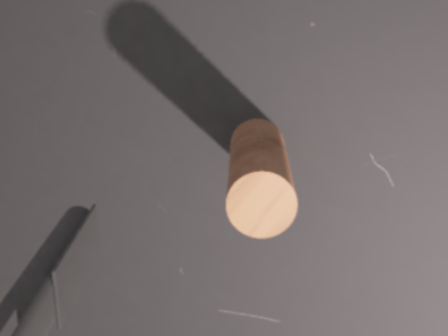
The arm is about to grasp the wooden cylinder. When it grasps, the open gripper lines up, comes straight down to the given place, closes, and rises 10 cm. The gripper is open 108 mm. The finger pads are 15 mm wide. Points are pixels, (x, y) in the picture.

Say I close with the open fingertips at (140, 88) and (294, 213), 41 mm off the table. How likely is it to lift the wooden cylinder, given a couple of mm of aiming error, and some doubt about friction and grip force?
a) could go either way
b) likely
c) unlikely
a
